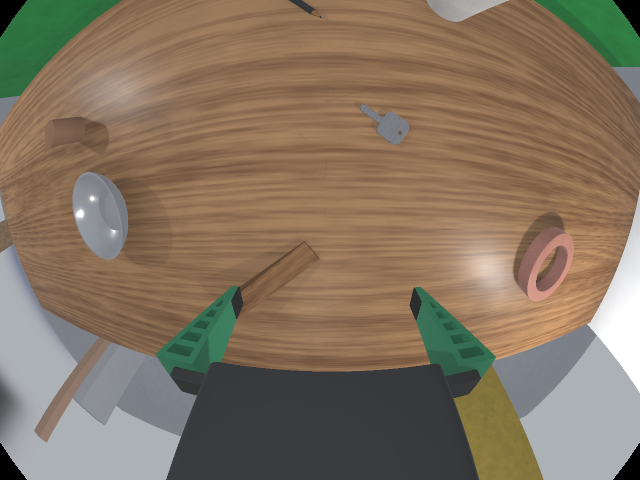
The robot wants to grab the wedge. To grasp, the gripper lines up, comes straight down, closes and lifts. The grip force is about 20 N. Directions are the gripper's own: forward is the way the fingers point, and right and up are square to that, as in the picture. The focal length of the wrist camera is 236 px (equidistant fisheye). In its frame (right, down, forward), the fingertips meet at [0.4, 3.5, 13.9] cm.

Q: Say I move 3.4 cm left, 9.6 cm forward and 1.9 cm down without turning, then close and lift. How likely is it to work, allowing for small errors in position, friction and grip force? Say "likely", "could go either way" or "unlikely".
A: unlikely
